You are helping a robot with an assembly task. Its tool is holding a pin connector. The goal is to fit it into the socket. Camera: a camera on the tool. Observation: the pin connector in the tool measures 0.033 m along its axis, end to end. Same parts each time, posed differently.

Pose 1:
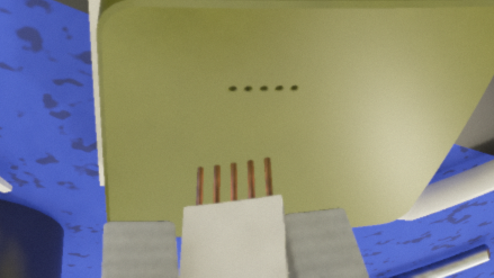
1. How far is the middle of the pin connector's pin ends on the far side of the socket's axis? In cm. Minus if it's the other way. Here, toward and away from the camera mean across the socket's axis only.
0.31

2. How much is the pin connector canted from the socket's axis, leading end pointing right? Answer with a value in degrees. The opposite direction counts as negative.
4

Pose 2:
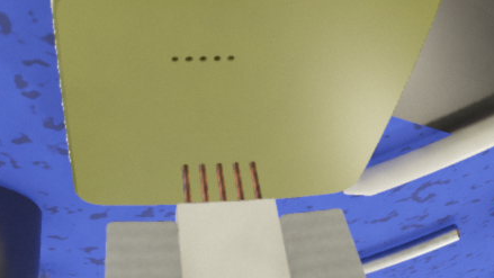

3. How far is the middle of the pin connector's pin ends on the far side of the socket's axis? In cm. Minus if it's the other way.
0.00

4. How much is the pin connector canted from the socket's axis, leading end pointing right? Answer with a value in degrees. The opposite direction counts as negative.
0

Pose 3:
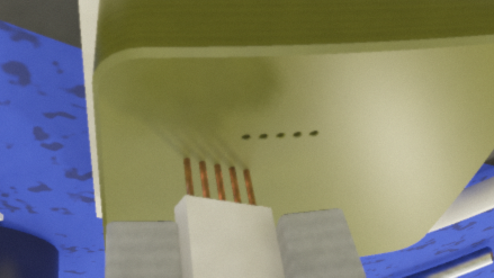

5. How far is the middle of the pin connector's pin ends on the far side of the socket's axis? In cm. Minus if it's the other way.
0.43

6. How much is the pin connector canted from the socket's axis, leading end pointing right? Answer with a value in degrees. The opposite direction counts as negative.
-2

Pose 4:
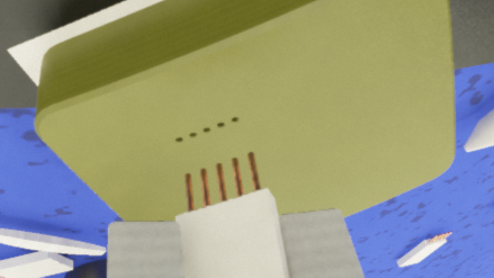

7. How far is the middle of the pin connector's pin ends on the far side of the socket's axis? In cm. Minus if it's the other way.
-0.47

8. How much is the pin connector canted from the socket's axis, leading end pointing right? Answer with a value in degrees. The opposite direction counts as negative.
2

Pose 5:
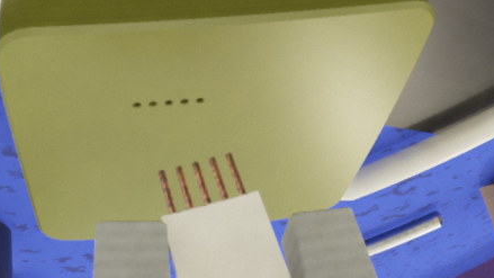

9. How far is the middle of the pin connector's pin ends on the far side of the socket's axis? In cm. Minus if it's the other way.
0.04

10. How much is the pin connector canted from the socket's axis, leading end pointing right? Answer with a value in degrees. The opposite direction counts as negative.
-6

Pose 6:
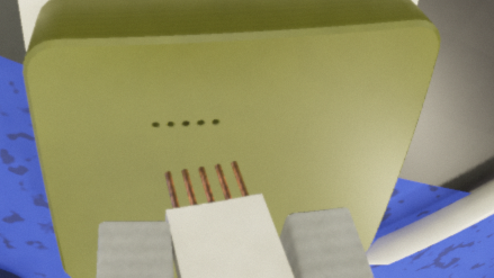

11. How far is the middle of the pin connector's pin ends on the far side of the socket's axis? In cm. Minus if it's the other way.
-0.13

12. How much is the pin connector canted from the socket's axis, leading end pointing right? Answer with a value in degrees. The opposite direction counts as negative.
-7

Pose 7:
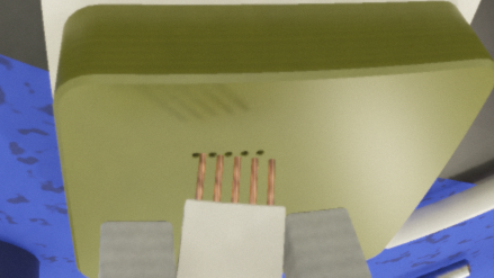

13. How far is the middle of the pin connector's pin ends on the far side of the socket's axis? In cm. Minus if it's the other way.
-0.43

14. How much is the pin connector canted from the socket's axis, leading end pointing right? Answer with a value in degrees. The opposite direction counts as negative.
12

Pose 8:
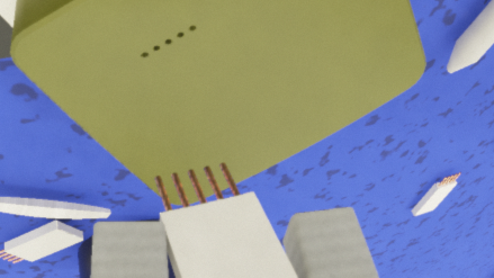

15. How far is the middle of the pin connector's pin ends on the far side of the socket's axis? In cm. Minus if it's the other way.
0.35

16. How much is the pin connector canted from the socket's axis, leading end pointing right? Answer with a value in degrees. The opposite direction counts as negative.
-7
